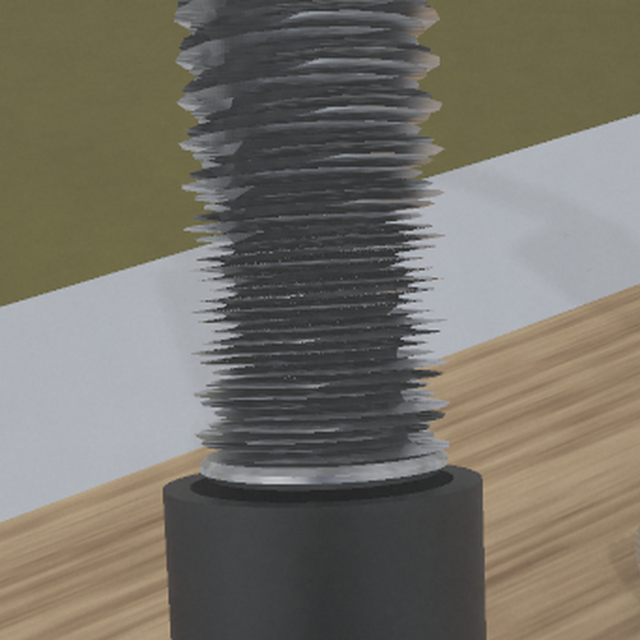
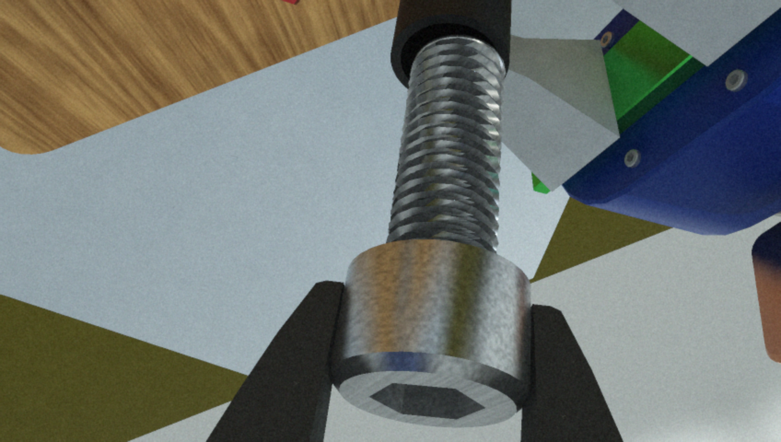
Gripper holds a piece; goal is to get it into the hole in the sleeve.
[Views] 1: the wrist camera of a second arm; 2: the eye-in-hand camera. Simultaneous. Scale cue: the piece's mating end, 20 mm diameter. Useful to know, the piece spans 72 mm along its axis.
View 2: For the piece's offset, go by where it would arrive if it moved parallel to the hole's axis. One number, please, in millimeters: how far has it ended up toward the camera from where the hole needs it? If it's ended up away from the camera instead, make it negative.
-1 mm
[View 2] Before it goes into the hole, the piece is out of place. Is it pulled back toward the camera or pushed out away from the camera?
Pushed out
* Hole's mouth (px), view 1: (320, 480)
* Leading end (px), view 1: (323, 472)
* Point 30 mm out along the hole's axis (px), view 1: (304, 95)
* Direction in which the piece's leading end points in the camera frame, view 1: [0.05, 0.99, 0.12]
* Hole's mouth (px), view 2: (449, 62)
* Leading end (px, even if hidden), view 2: (458, 68)
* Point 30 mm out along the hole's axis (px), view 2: (437, 175)
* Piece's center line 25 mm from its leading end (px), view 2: (449, 161)
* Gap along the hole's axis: 0.1 cm
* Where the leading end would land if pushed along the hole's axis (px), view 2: (458, 65)
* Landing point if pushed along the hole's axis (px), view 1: (323, 484)
